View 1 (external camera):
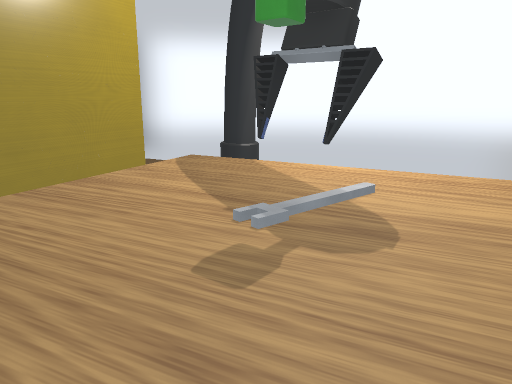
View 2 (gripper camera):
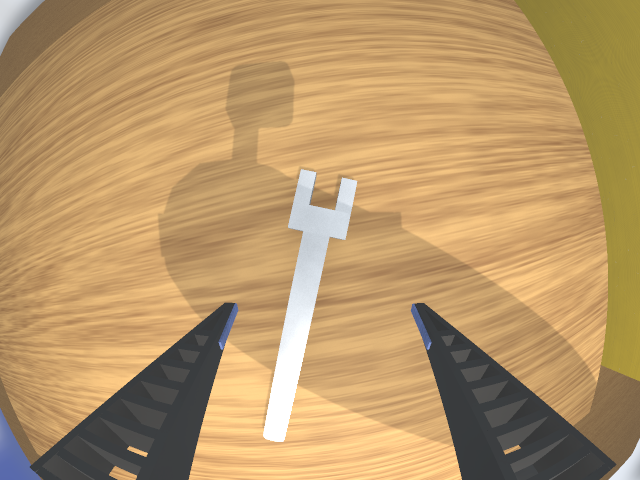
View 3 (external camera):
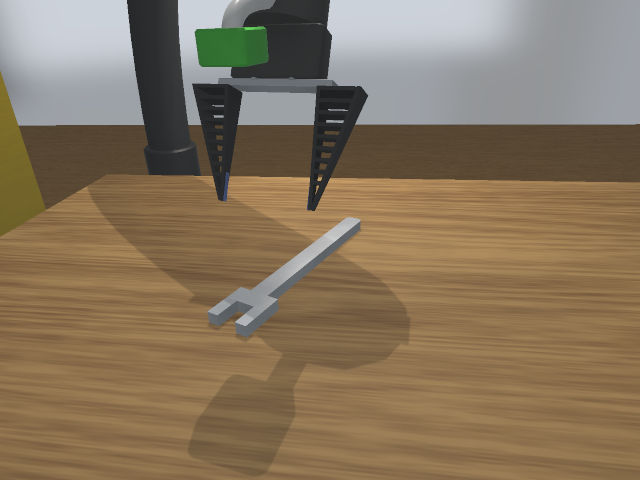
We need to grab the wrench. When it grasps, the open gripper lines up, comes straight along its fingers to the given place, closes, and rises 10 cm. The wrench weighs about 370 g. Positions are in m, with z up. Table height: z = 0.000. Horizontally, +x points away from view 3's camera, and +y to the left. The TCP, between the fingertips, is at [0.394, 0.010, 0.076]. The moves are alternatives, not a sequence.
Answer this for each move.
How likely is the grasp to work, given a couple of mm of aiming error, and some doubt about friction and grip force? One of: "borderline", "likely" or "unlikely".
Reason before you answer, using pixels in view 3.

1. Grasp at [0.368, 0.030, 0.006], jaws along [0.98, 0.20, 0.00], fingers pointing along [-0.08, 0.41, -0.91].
Open fingertips: [244, 270] and [249, 318]
Their height above the table: 0.006 m
Way in: a finger hits the wrench at [254, 313].
Answer: unlikely

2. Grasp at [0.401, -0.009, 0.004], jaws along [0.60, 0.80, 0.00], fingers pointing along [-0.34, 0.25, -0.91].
Open fingertips: [263, 262] and [327, 286]
Their height above the table: 0.004 m
Way in: clear.
The fingers overlap it by 0.009 m from their tips.
Width at the pads: 0.018 m
Once gripped, the pads press on it about 5° from head-on.
Weight: about 370 g
Center of mass: [296, 268]
The pads can hold that.
Answer: likely

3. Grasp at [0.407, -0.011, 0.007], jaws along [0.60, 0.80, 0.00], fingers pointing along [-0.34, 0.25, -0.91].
Open fingertips: [265, 256] and [328, 279]
Their height above the table: 0.007 m
Way in: clear.
The fingers overlap it by 0.005 m from their tips.
Width at the pads: 0.018 m
Once gripped, the pads press on it about 5° from head-on.
Weight: about 370 g
Center of mass: [296, 268]
The pads can hold that.
Answer: likely
